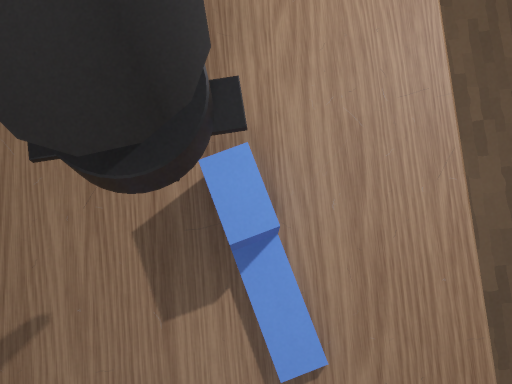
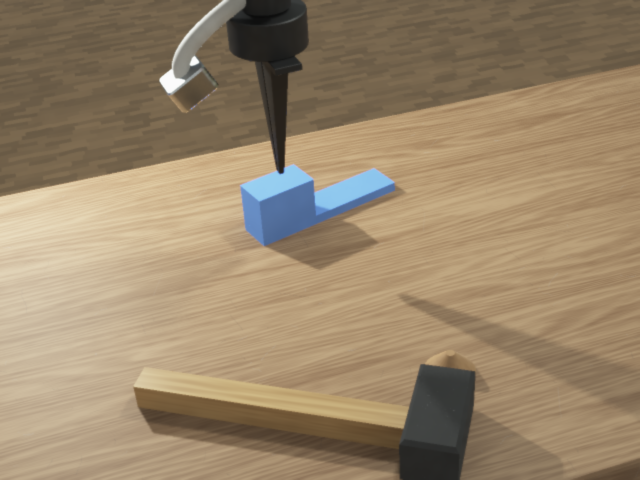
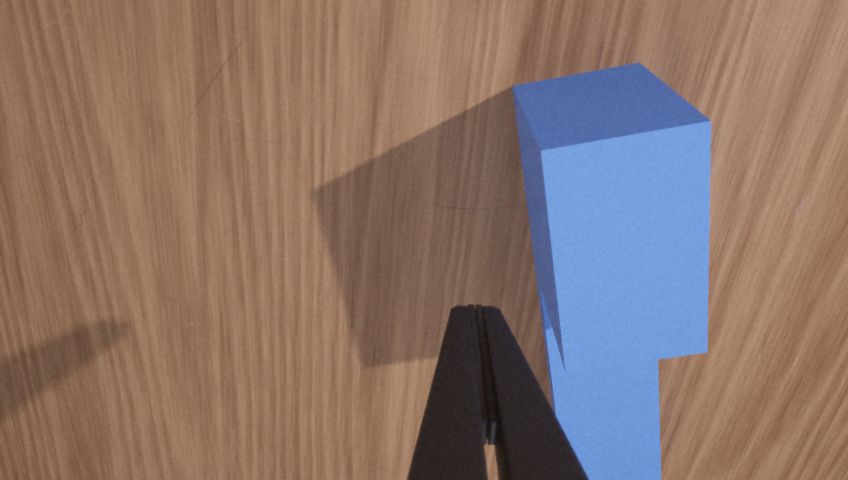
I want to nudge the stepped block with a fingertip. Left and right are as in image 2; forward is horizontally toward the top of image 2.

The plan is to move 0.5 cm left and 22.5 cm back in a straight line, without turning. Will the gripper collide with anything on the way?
No.
